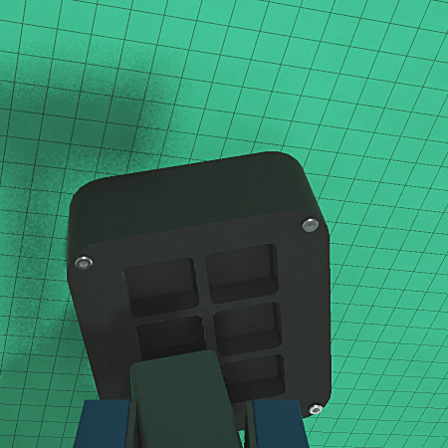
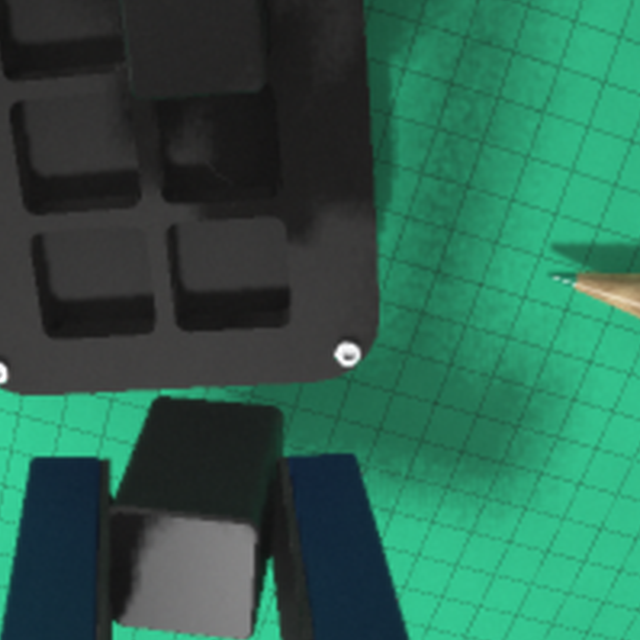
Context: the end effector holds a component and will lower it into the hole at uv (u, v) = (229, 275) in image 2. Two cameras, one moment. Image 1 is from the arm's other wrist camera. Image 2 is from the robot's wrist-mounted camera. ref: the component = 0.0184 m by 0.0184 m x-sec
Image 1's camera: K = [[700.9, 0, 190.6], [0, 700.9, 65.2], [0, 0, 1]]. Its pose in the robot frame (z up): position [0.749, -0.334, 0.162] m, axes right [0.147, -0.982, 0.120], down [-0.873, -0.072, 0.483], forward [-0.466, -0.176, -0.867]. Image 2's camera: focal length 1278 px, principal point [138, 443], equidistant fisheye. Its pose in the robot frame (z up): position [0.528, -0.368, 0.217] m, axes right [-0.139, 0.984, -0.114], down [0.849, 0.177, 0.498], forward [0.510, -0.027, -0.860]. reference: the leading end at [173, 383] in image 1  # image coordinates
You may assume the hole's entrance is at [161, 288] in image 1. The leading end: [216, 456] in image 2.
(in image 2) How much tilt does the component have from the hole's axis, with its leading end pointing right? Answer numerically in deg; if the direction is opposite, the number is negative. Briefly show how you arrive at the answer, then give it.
Leading end at [216, 456]
20 mm back along its center line: [193, 537]
If it were straight, that would be at [207, 536]
The difference has a component of 13.4 px left
At about 7.91 px/mm, that's 13.4 / 7.91 = 1.7 mm
Its back end leans asin(1.7 / 20) = 5° that way, so its leading end points right
Final answer: +5
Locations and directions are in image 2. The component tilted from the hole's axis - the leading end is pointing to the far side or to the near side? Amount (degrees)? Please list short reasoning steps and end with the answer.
If it were straight, the component would be seen about 31° from end-on
It's seen about 32° from end-on
Its back end leans 32 - 31 = 1° to the far side, so its leading end points to the near side
Final answer: near side, 1°
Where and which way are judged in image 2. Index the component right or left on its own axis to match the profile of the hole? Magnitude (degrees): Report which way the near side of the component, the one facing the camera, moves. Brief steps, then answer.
Across its leading end, its midline runs from [155, 450] to [278, 462]
Matched to the hole, that would run from [156, 456] to [278, 456]
So it's rolled about 6° right
Final answer: left, 6°
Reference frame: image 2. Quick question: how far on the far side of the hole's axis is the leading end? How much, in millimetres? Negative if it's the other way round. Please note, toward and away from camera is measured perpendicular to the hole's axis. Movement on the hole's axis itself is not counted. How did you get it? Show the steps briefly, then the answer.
Image 2: leading end at [216, 456], hole at [229, 275]
Image 1: leading end at [173, 383], hole at [161, 288]
Let g be the gap along the axis, d the offset away from image 2's camera, and s the offset to the right in image 2
s ≈ 1.4 mm
In image 2 it looks 25.1 mm out along the axis: 0.38 g + 0.92 d - 0.01 s = 25.1
In image 1 it looks 19.7 mm out along the axis: 0.73 g - 0.68 d - 0.1 s = 19.7
Solving: g = 38.0 mm, d = 11.6 mm
Final answer: +11.6
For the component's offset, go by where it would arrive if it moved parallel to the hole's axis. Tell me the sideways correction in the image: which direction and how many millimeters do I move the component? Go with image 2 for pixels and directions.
Left, 1.4 mm
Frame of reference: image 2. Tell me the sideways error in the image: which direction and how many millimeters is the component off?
Right, 1.4 mm
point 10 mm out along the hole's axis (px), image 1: [164, 317]
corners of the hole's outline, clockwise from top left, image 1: [120, 268], [193, 256], [200, 306], [131, 318]
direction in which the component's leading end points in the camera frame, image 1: [-0.21, -0.46, 0.86]
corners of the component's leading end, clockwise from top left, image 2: [155, 396], [281, 407], [275, 514], [156, 502]
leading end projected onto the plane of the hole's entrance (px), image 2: [230, 340]
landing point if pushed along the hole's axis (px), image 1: [159, 256]
